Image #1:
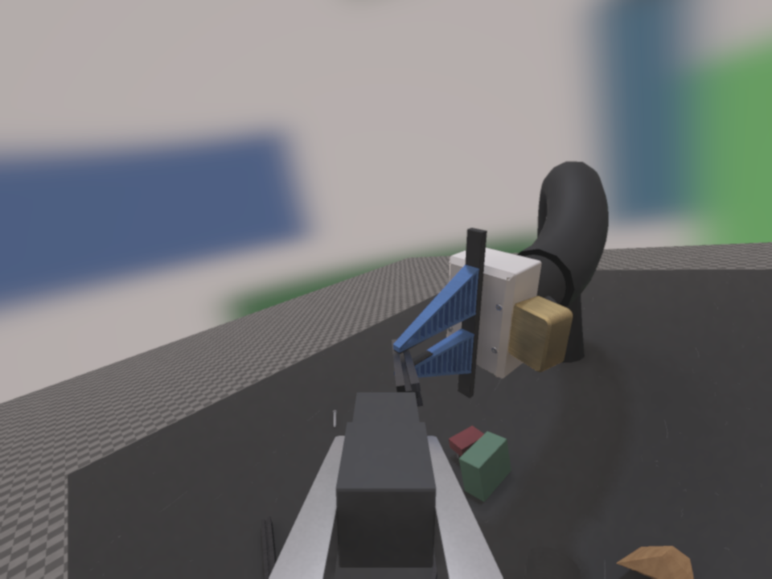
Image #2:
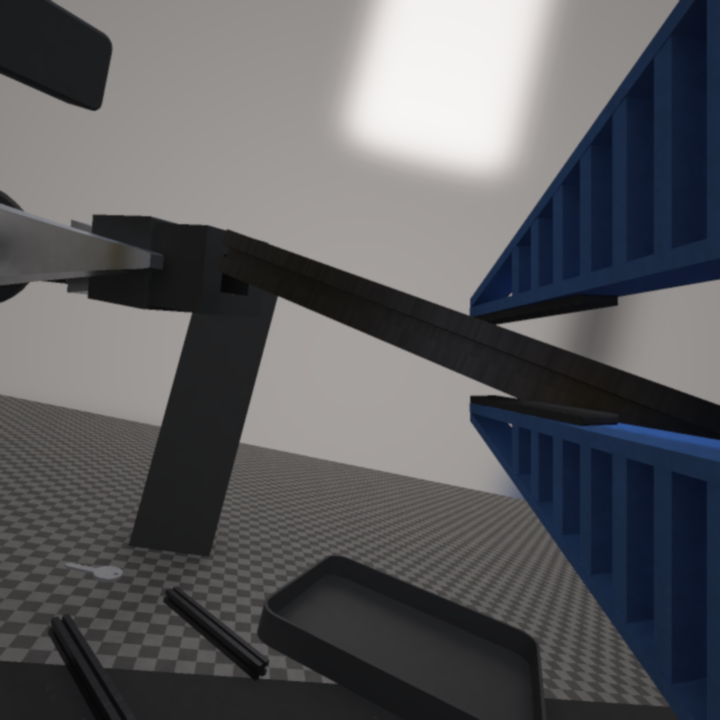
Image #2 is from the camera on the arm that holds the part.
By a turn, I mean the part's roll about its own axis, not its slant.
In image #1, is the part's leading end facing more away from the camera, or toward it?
toward

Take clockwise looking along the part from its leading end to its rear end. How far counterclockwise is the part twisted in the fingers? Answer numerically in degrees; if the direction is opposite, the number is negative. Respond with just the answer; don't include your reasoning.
7
